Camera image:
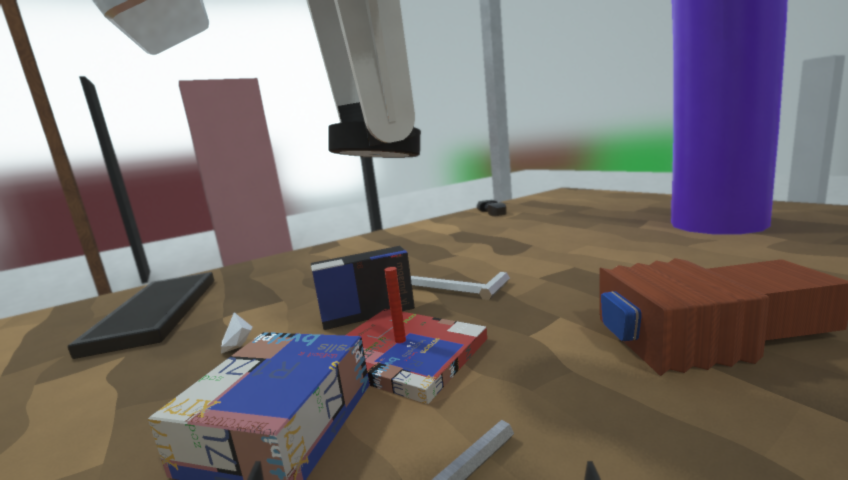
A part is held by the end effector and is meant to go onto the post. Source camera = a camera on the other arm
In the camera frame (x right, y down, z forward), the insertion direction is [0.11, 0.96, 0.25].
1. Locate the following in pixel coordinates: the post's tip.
[390, 268]

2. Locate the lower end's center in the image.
[374, 154]

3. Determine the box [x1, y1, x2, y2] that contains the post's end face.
[384, 266, 396, 270]

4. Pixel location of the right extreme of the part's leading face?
[419, 156]

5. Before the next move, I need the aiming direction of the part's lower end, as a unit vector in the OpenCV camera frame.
[-0.03, 0.99, 0.13]

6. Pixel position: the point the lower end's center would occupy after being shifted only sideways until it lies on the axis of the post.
[374, 154]

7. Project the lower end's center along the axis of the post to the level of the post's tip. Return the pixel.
[390, 264]

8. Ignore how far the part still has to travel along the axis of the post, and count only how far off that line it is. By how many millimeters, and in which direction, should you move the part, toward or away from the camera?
7.2 mm toward the camera

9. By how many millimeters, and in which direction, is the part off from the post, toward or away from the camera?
7.2 mm away from the camera

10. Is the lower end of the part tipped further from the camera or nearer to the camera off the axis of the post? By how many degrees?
nearer, 6 degrees

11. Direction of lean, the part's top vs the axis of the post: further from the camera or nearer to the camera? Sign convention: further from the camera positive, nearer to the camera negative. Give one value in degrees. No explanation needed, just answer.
6

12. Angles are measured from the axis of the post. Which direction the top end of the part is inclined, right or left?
It is inclined to the right.

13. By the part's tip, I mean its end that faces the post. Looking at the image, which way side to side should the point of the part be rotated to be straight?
Right
